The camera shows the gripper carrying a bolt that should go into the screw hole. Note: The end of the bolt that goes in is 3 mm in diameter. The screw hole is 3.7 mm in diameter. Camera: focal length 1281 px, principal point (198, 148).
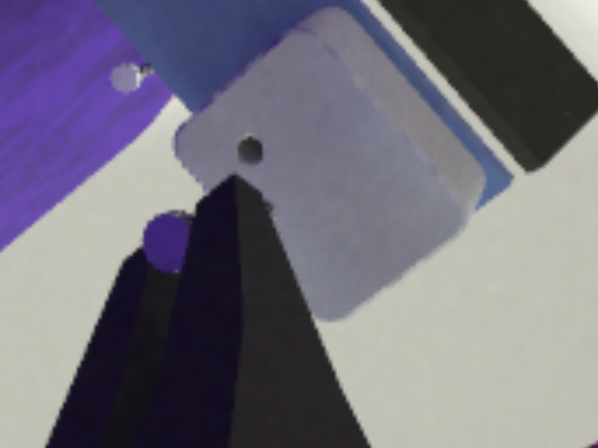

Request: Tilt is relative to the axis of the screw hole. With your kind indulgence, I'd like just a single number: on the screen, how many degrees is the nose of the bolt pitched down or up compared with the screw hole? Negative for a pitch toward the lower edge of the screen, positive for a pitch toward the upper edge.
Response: -8°

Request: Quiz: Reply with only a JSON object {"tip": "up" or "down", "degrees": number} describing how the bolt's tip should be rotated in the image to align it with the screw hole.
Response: {"tip": "up", "degrees": 8}

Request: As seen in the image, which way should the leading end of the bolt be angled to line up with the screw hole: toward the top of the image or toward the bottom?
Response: top

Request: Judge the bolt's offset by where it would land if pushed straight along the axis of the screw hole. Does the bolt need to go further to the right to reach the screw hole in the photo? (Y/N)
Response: N

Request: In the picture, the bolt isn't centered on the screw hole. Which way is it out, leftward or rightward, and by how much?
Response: Rightward, 6.2 mm

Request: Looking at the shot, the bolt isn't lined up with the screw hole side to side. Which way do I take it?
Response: Left

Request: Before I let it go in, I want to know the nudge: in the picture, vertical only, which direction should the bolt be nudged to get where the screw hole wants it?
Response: Up

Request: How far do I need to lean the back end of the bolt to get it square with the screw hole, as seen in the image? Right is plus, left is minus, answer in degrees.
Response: 10°
